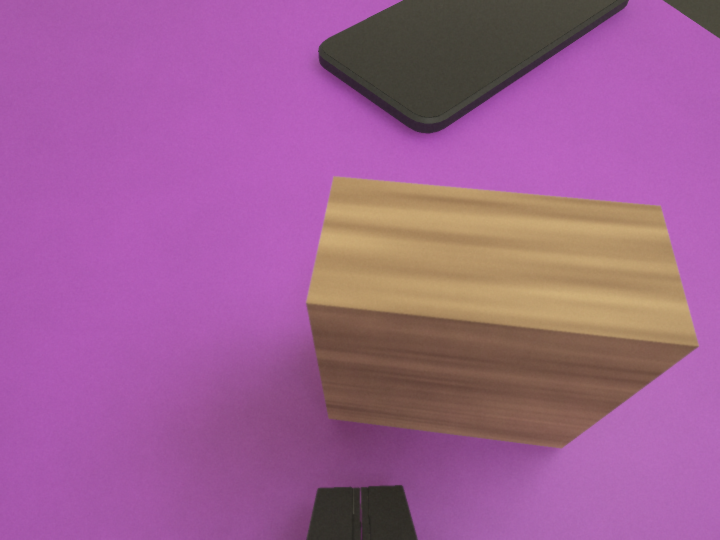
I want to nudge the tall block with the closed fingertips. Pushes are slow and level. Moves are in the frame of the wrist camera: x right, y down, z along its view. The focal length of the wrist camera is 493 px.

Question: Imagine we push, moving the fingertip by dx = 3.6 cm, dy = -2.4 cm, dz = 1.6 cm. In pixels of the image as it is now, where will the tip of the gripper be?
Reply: (492, 397)

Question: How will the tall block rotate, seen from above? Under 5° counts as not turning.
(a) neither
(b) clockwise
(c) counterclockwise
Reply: c
